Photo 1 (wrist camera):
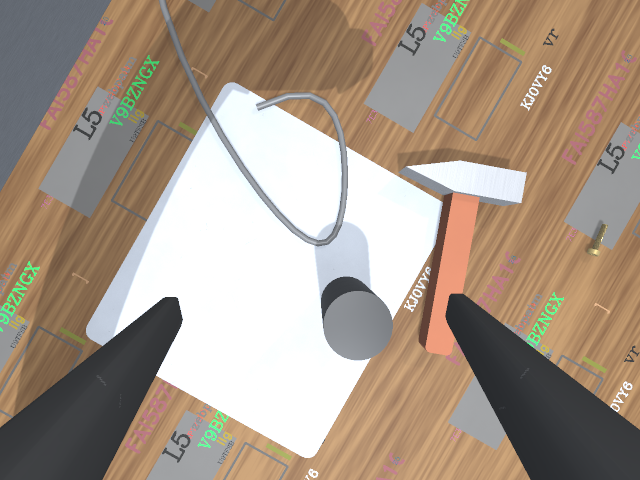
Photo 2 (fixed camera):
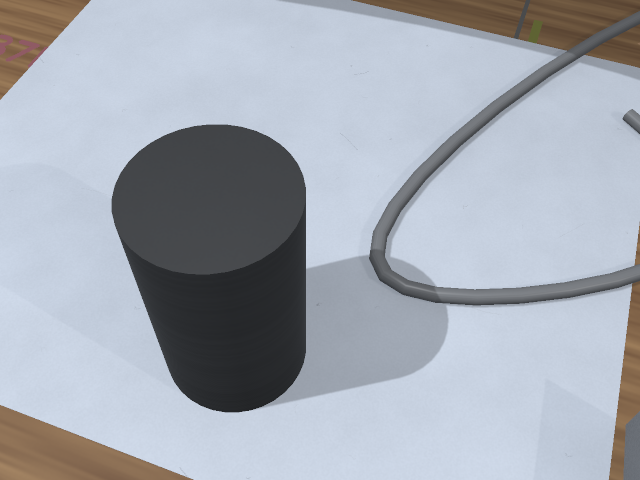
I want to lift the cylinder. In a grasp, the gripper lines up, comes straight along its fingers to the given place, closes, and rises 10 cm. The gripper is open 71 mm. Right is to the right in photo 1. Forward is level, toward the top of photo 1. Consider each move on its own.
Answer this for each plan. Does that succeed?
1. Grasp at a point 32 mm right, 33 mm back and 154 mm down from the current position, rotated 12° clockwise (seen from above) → Yes.
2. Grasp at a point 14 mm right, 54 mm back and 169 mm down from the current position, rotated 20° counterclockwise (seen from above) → No.
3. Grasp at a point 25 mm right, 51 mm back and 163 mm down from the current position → Yes.
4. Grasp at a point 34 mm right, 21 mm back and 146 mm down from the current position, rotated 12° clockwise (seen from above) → No.
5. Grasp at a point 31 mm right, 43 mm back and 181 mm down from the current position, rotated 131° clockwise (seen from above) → Yes.
